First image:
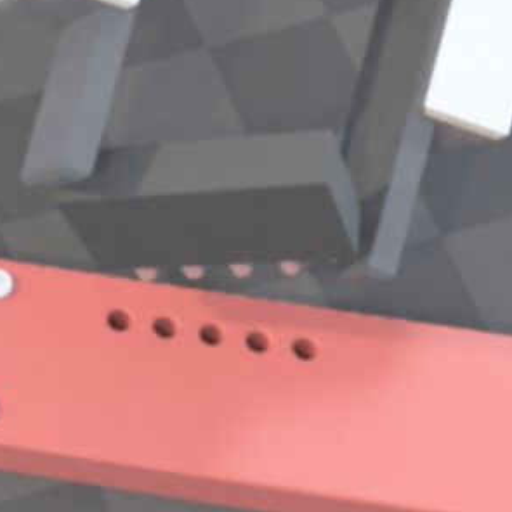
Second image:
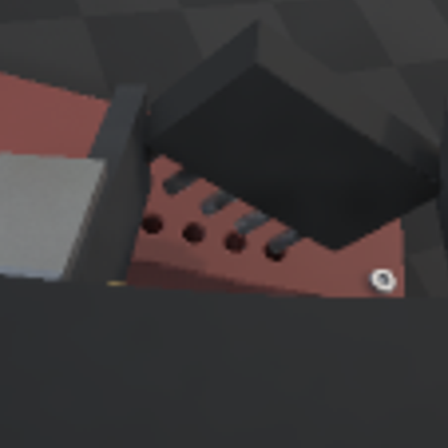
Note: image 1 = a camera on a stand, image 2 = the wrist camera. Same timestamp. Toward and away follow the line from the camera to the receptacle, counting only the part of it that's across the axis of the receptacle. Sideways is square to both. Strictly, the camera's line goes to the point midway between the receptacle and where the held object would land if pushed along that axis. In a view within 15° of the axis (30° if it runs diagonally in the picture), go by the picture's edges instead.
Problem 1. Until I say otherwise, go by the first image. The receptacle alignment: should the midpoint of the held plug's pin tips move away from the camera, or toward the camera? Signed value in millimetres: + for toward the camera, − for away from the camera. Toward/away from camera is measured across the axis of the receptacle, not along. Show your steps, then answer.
The first image: bottom at (242, 268), receptacle at (212, 333)
The second image: bottom at (206, 208), receptacle at (193, 232)
Let g be the gap along the axis, d the offset away from the first image's camera, and s the offset to the right in the first image
s ≈ -0.1 mm
In the first image it looks 11.9 mm out along the axis: 0.46 g + 0.89 d = 11.9
In the second image it looks 4.8 mm out along the axis: 0.55 g - 0.83 d + 0.01 s = 4.8
Solving: g = 16.2 mm, d = 5.0 mm
Answer: 5.0
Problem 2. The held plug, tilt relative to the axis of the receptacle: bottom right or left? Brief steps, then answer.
Bottom at (242, 268)
30 mm back along its center line: (196, 182)
If it were straight, that would be at (285, 177)
The difference has a component of 79.2 px left
At about 6.77 px/mm, that's 79.2 / 6.77 = 11.7 mm
Its rear end leans asin(11.7 / 30) = 23° that way, so its bottom points right
Answer: Right
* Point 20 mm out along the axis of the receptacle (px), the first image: (236, 282)
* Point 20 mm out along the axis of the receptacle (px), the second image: (222, 175)
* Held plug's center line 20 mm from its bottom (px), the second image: (288, 155)
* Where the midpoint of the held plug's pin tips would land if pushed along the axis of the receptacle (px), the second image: (183, 252)
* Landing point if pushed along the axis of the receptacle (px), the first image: (222, 310)
